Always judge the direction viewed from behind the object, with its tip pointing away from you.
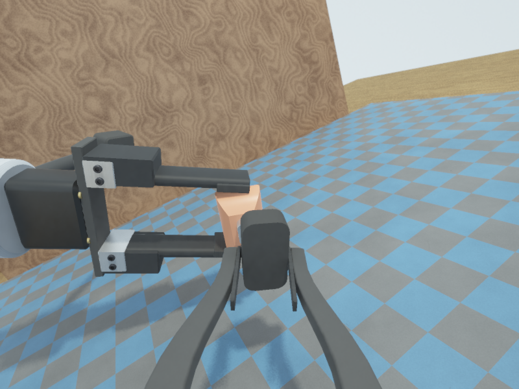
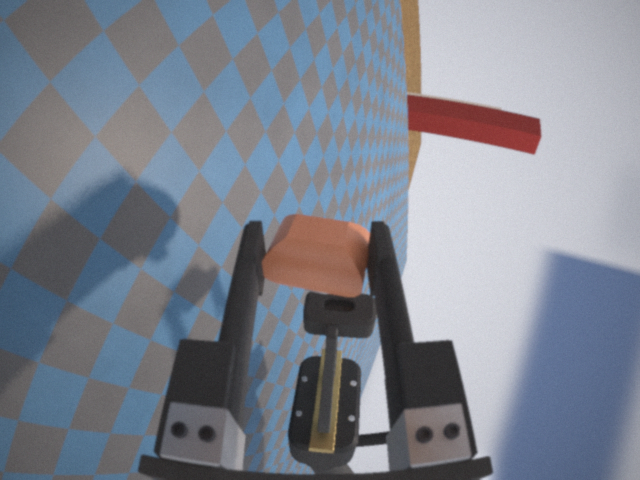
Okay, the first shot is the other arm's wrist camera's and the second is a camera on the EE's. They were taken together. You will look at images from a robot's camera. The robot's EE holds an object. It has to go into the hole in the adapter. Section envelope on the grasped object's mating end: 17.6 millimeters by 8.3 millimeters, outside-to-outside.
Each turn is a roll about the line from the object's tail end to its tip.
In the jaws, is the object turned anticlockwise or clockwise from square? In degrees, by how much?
13 deg clockwise
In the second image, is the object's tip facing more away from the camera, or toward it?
away
